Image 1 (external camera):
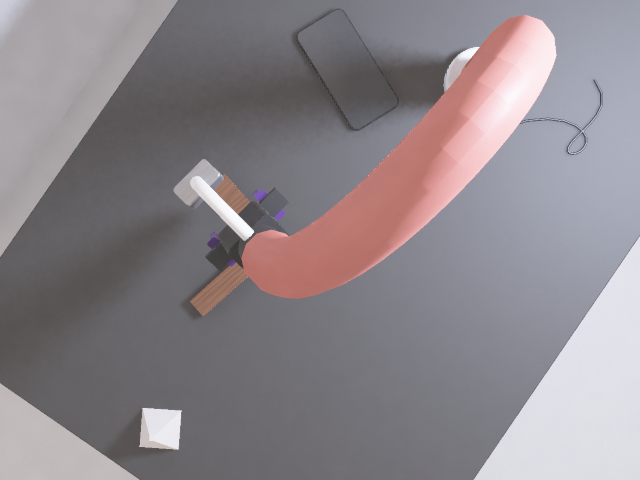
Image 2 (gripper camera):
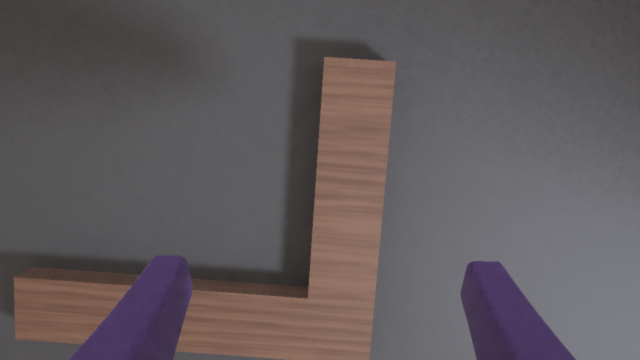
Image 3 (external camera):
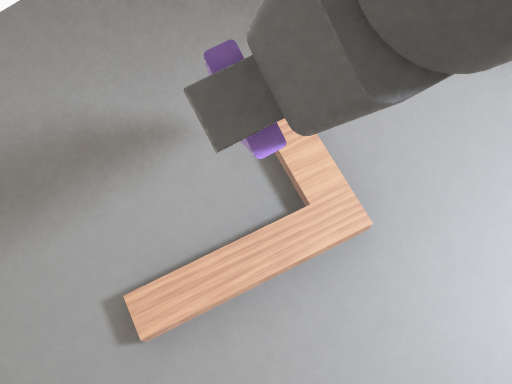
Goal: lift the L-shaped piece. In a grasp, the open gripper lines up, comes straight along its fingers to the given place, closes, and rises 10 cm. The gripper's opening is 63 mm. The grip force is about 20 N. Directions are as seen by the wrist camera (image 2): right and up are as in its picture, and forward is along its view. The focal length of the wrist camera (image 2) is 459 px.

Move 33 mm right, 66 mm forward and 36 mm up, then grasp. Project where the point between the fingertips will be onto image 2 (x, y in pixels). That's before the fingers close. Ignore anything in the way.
(412, 142)

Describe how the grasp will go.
A finger hits the L-shaped piece on the way in.
